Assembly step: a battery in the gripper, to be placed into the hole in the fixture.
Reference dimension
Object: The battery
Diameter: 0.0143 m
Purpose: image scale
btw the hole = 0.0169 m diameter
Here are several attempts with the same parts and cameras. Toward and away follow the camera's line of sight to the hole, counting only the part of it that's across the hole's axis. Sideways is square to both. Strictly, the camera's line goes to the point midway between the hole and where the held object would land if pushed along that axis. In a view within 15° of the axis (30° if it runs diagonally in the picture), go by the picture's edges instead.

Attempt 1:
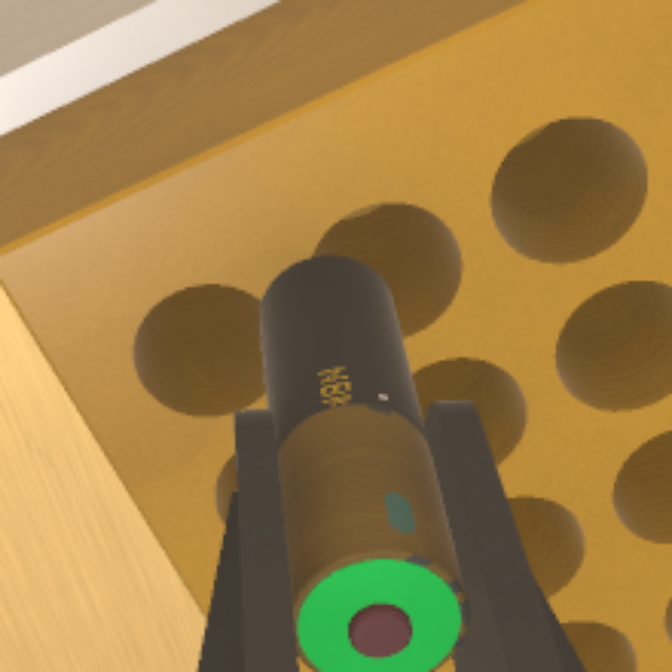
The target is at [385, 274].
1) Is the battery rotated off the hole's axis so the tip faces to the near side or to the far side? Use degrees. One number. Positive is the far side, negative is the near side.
-1
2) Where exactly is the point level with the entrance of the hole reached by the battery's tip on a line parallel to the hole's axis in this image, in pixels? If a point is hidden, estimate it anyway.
[319, 288]

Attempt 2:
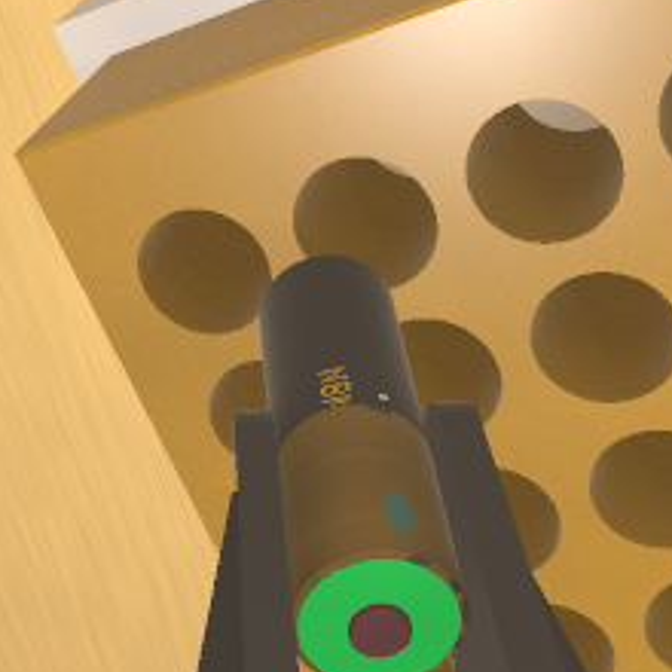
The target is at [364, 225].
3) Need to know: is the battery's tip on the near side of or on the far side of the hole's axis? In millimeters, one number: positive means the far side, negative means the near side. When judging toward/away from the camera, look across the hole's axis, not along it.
2
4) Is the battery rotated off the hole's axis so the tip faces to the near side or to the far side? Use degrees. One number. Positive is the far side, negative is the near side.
7
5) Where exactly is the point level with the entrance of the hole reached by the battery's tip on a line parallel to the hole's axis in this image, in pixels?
[361, 241]

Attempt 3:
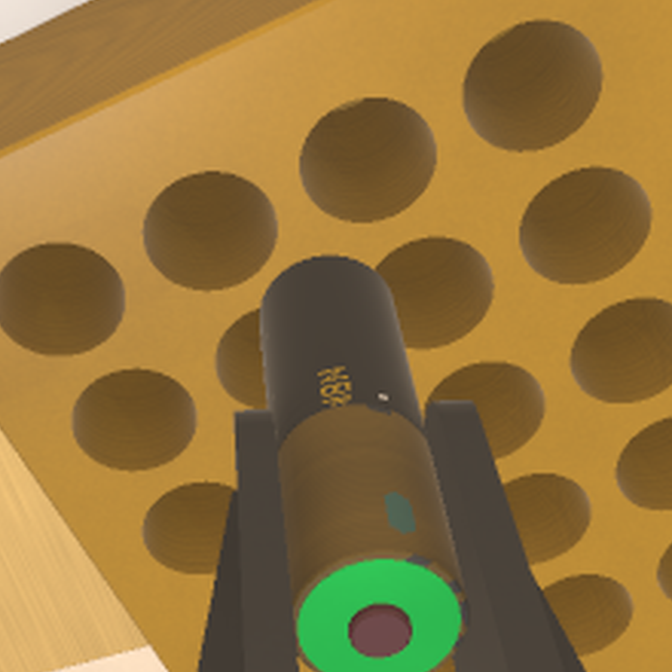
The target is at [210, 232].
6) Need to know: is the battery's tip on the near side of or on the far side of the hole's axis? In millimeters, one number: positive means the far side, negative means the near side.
-5
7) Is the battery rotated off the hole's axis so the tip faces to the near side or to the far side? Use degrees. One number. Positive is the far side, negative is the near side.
3
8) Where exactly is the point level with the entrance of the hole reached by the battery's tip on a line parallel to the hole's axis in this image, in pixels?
[291, 180]

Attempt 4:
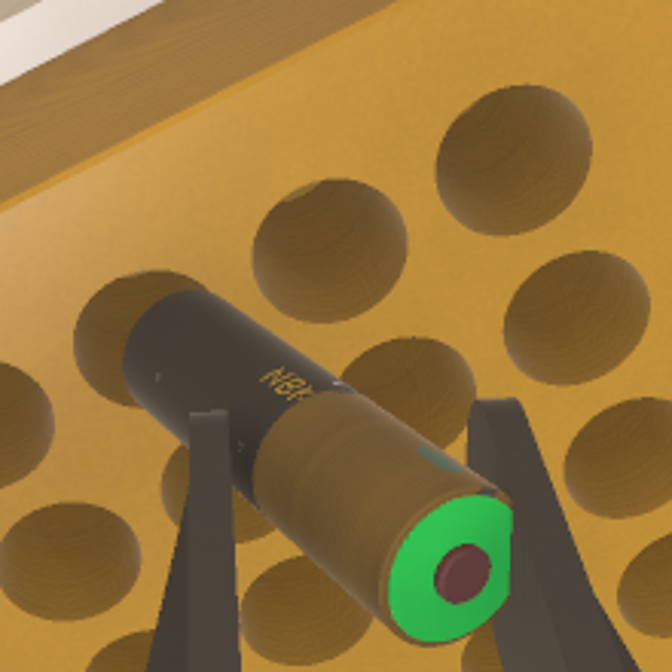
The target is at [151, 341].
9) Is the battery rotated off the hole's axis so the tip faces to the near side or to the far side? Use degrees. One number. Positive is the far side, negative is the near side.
2
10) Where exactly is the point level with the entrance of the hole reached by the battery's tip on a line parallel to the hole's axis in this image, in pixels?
[178, 337]

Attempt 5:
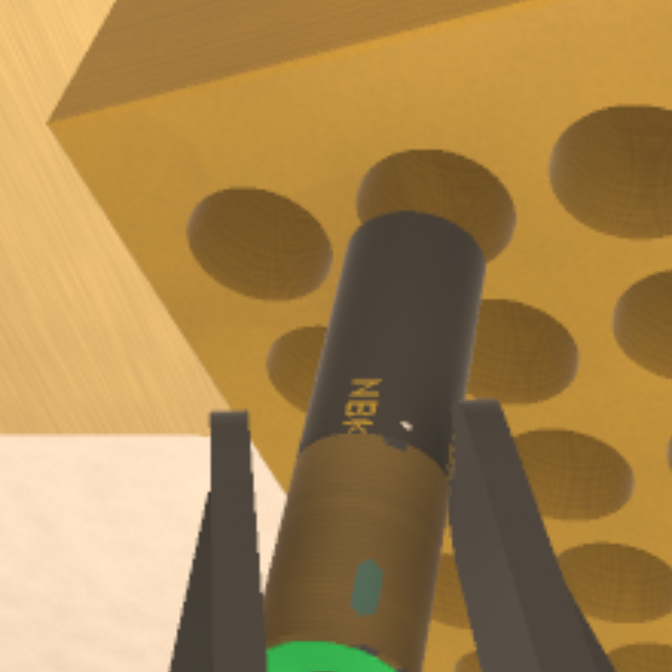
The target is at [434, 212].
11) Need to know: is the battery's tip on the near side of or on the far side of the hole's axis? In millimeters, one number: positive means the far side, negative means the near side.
0
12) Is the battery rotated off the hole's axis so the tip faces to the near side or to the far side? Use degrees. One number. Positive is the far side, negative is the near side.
-1
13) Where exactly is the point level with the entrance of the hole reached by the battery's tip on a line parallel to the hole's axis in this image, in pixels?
[429, 214]
